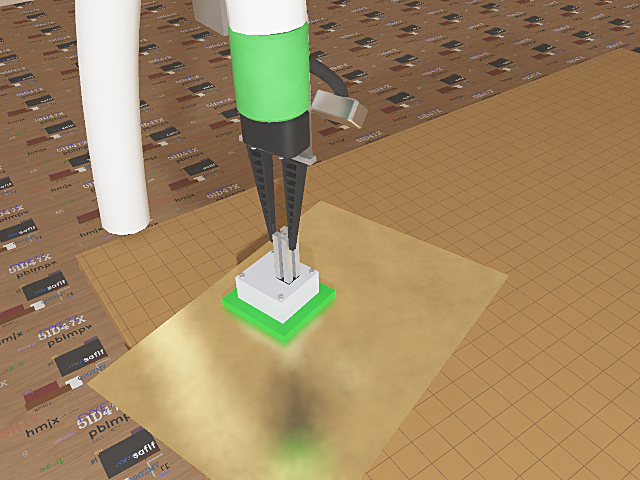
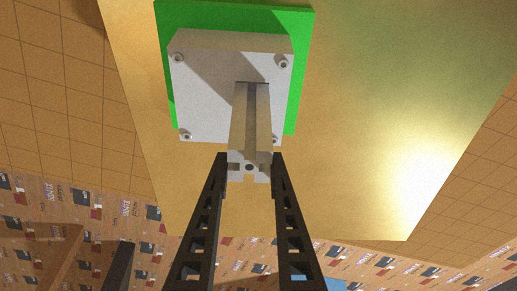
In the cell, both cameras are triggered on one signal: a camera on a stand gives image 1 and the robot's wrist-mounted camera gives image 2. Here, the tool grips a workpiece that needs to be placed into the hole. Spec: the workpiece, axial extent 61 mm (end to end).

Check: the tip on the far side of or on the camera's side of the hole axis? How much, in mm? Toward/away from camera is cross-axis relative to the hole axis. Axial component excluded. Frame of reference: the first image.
0 mm
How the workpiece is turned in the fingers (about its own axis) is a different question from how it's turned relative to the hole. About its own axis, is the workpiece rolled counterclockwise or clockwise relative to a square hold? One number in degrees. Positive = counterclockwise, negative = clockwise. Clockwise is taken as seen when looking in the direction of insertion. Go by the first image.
-3
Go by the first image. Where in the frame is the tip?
[287, 275]
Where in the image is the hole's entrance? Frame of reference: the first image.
[288, 276]
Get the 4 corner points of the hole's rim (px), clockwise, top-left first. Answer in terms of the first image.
[275, 277], [287, 268], [300, 275], [289, 284]
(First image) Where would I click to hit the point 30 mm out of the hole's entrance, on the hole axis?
[286, 256]
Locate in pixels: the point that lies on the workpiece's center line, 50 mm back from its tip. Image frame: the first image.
[285, 241]
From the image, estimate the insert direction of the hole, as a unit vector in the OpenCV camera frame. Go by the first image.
[0.02, 0.79, 0.62]
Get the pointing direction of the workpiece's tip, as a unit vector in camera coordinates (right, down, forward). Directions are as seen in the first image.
[0.02, 0.78, 0.62]
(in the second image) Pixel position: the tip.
[251, 98]
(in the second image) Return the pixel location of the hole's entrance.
[251, 96]
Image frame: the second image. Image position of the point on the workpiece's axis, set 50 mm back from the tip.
[249, 151]
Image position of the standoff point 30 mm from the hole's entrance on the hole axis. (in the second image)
[250, 125]
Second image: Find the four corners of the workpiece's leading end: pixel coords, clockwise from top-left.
[235, 82], [268, 84], [266, 112], [234, 111]
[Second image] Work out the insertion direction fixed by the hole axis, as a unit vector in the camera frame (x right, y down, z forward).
[0.01, -0.65, 0.76]
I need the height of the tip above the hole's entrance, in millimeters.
2 mm
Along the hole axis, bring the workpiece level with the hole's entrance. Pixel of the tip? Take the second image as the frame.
[251, 96]
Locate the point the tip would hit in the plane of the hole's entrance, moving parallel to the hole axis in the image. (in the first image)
[288, 276]
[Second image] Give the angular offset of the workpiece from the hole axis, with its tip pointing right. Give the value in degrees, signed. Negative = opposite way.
0
